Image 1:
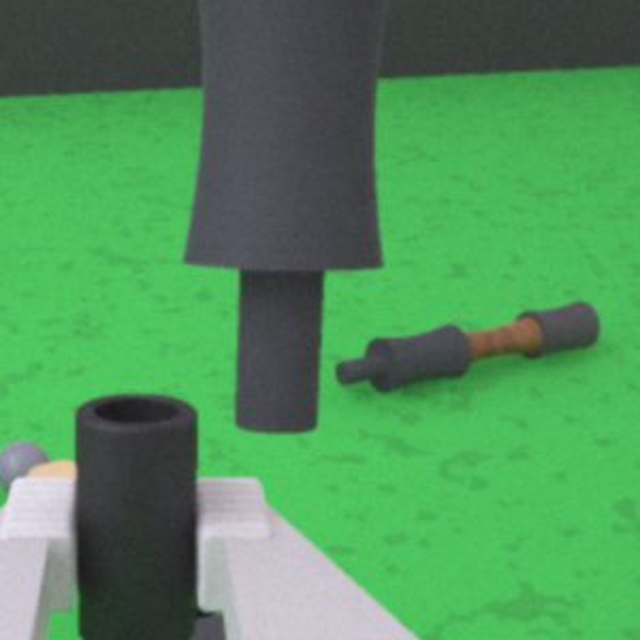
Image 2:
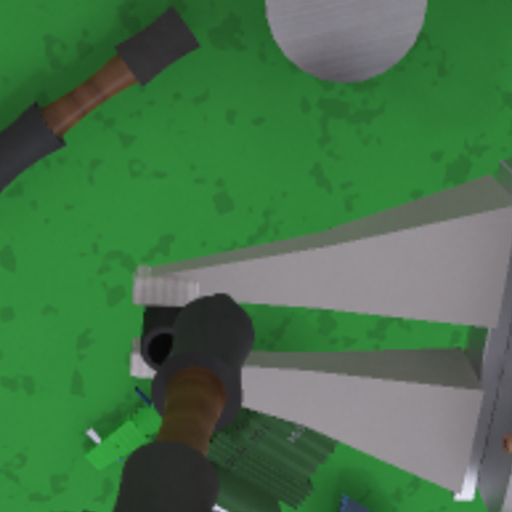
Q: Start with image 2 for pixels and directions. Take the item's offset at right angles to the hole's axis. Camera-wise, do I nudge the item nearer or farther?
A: farther
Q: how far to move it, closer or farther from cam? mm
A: farther, 11.7 mm
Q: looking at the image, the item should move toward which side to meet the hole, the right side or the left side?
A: the left side
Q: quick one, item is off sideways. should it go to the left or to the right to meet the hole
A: to the left
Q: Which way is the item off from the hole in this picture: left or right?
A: right
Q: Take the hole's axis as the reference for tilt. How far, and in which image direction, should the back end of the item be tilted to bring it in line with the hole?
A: 8° to the right
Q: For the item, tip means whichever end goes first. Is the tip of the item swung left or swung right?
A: It's swung right.
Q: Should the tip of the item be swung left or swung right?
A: It should be swung left.
